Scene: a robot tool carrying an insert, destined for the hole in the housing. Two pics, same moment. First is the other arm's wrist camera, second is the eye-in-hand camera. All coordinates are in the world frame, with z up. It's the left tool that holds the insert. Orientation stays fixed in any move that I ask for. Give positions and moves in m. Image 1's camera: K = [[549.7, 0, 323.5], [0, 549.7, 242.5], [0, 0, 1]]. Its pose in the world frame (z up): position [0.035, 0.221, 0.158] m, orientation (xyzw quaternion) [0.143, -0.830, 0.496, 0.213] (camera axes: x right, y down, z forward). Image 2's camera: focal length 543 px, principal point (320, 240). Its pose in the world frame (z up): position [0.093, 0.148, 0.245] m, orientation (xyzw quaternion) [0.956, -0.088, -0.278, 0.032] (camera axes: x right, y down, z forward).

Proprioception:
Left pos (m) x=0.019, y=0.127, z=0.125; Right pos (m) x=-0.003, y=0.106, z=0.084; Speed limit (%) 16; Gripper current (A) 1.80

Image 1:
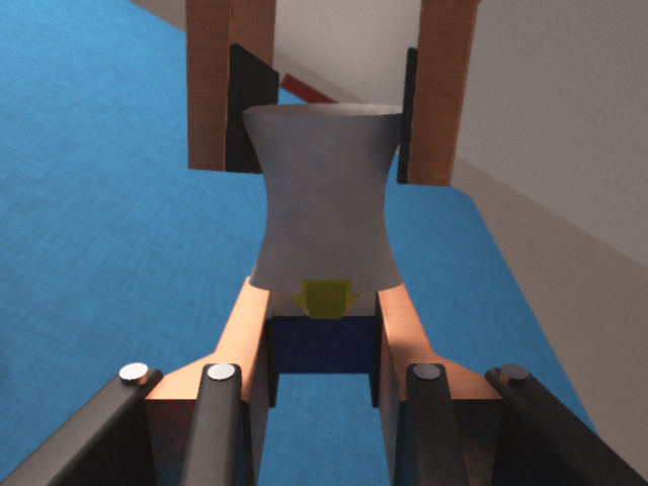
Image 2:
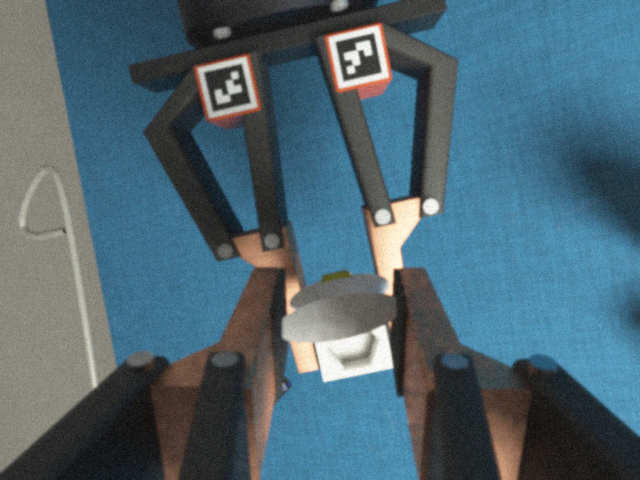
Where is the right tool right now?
x=-0.003, y=0.106, z=0.084

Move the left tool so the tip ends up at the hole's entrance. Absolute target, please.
x=0.019, y=0.110, z=0.124
